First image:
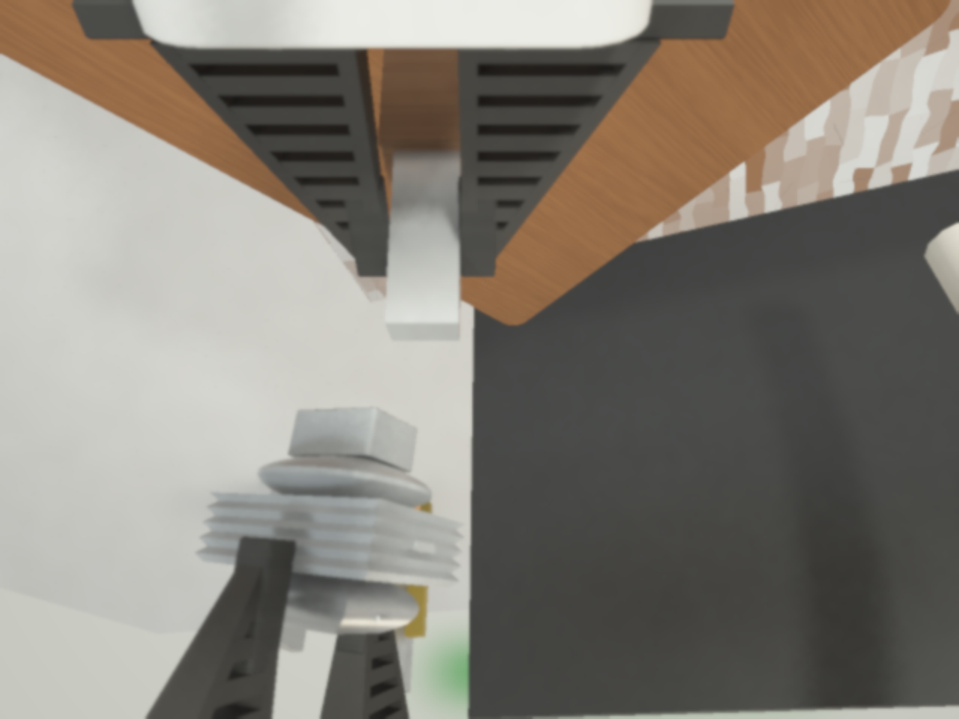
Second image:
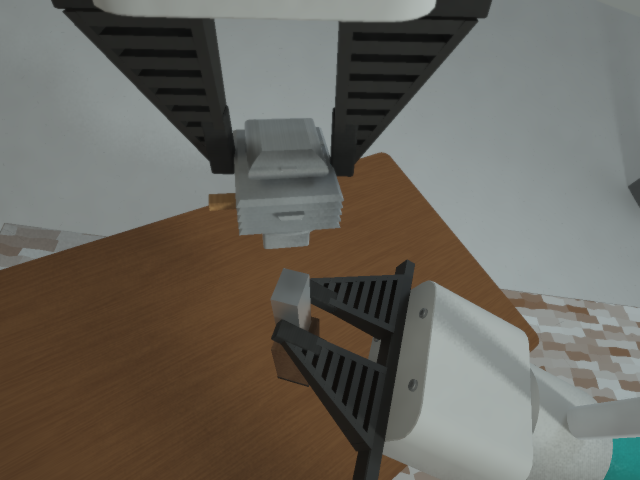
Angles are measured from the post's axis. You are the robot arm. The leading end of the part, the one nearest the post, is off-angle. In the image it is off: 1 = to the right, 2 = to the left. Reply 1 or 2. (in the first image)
1
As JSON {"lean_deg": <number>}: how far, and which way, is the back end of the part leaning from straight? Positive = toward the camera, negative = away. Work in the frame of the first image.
{"lean_deg": 2}
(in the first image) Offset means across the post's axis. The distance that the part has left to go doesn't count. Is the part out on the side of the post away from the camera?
Yes
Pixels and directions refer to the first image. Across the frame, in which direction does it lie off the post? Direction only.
left
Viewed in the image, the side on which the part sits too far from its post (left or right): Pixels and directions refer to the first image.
Left
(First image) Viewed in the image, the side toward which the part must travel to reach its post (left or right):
Right
